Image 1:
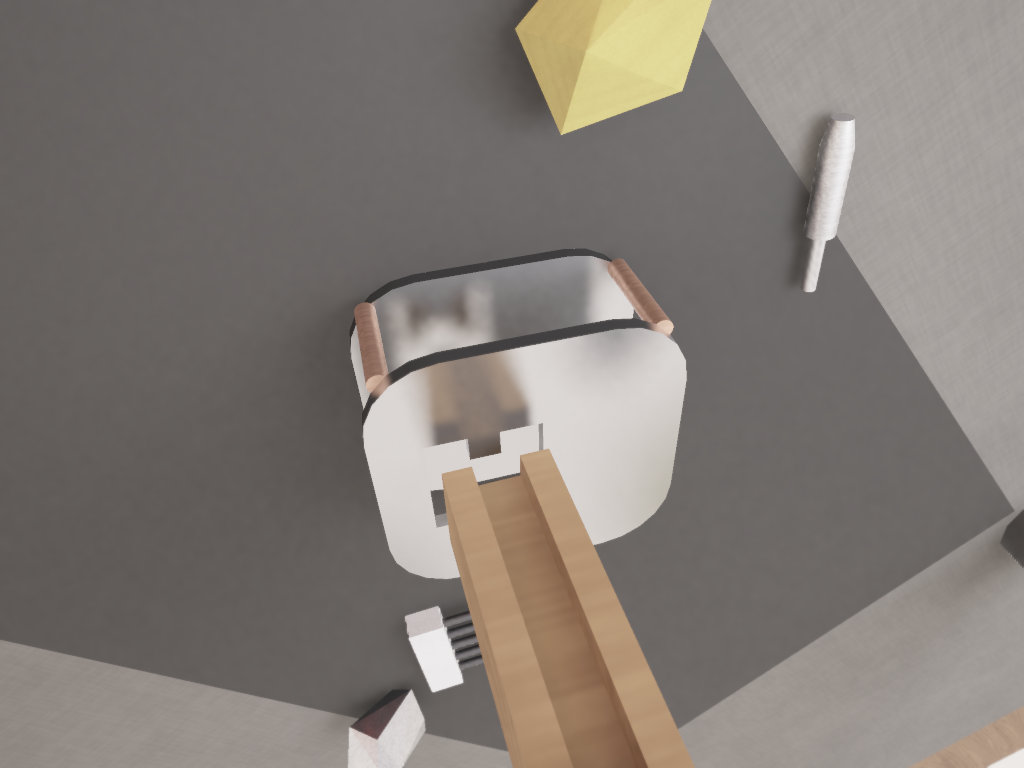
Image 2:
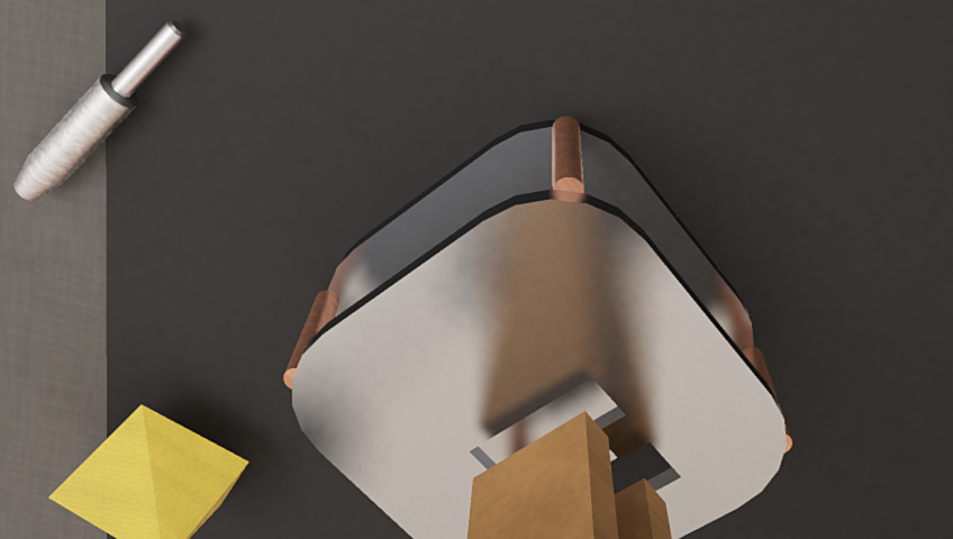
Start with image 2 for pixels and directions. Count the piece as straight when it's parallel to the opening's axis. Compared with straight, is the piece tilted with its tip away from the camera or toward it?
It's tilted with its tip away from the camera.

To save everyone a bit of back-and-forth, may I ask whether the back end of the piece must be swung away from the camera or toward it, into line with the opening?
Away

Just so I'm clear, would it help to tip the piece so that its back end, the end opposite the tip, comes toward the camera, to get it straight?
No

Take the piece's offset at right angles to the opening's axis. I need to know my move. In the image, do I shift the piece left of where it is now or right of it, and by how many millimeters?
Right of it, 1 mm

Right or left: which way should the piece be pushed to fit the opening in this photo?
It should be pushed to the right.

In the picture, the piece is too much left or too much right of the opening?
Too much left
